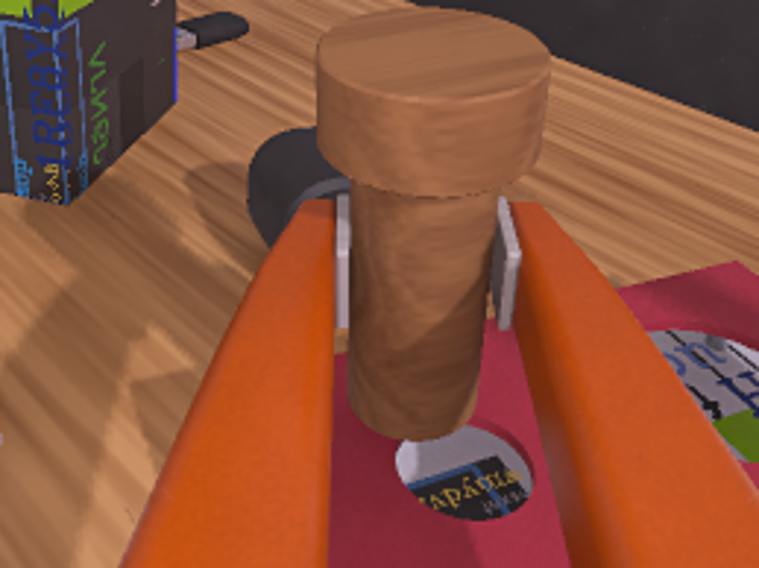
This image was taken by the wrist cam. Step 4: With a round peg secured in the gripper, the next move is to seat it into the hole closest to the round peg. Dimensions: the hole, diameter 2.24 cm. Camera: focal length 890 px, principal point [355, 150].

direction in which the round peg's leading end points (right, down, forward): [-0.01, 0.87, 0.50]
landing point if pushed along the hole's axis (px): [410, 404]

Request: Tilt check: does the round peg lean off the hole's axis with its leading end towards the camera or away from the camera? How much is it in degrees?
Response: away, 4 deg

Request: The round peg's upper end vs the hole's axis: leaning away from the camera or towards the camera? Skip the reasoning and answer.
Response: towards

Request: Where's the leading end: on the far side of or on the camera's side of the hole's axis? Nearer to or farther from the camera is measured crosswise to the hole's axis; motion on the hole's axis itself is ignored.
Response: far side

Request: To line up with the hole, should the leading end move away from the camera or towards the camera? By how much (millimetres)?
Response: towards, 10.7 mm
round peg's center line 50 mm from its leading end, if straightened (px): [450, 128]
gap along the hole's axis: 2.9 mm

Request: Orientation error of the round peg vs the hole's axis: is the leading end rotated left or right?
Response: right

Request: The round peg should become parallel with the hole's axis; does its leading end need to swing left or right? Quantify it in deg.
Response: left, 3 deg
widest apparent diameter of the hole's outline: 142 px
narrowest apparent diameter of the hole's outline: 103 px
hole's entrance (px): [465, 463]
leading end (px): [411, 391]
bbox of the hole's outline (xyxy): [395, 413, 534, 520]

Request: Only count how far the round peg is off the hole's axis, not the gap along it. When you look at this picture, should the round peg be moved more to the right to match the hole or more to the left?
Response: right

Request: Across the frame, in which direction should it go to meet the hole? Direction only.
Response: right
